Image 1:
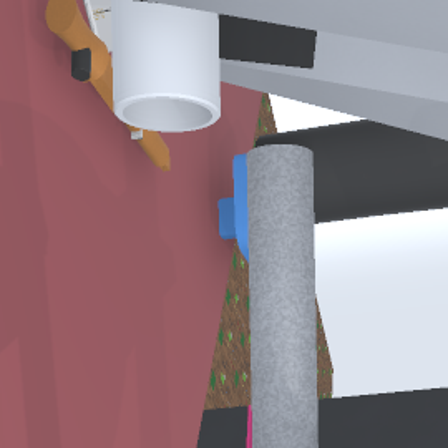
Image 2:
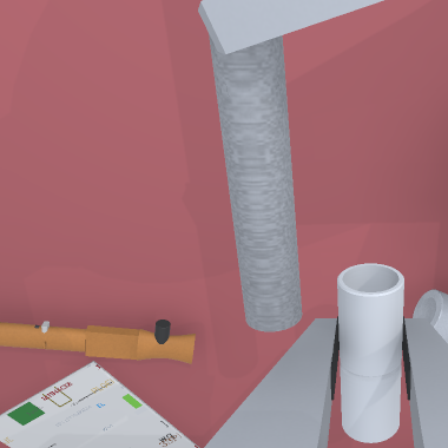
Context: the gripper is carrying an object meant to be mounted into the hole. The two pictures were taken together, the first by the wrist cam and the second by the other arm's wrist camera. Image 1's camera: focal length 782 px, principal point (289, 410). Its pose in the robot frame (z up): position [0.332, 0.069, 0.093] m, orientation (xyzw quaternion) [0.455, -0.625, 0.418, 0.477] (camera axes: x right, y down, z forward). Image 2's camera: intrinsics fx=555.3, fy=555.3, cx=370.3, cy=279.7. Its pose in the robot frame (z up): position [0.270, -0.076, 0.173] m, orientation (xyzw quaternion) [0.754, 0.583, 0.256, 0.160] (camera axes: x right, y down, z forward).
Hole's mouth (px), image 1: (167, 115)
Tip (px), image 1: (279, 154)
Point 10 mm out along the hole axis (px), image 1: (169, 174)
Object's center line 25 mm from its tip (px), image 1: (282, 279)
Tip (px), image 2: (274, 316)
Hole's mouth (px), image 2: (370, 278)
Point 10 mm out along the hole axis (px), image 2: (370, 244)
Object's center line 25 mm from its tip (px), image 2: (264, 218)
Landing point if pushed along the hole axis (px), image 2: (274, 316)
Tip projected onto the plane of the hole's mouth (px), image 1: (279, 153)
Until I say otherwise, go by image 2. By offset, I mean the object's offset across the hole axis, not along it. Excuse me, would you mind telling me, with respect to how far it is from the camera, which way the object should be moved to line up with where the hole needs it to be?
Farther from the camera
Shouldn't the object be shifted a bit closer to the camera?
No
